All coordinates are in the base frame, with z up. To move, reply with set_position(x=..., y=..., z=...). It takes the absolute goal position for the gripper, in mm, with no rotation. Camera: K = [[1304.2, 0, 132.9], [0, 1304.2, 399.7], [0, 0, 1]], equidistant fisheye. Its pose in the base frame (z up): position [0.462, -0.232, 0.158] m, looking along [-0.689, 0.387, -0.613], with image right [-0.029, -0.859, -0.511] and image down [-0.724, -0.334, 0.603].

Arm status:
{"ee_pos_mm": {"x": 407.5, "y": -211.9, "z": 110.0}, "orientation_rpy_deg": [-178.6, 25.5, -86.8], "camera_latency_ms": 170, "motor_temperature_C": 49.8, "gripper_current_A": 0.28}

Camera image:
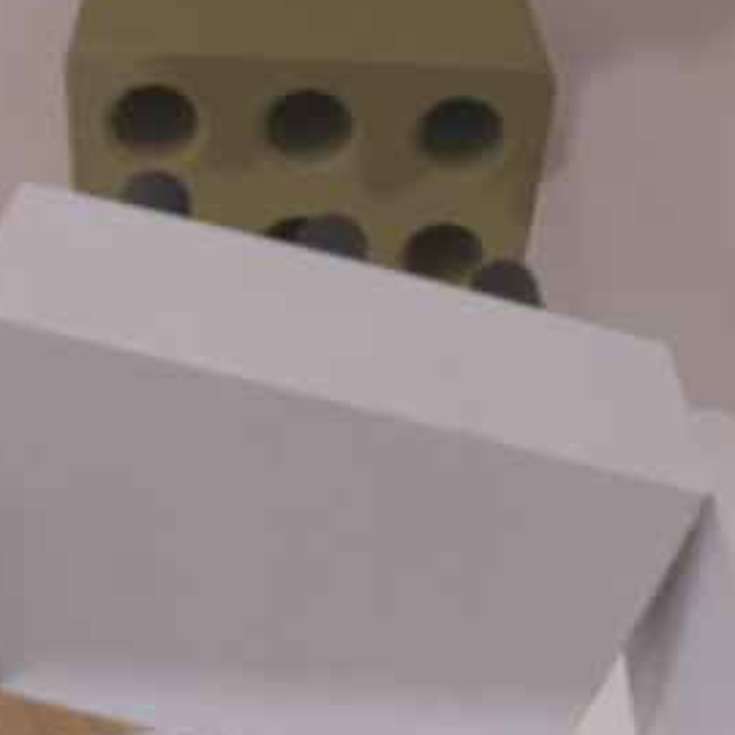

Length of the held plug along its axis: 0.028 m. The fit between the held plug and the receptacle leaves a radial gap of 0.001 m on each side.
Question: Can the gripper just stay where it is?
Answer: set_position(x=407.5, y=-211.9, z=110.0)
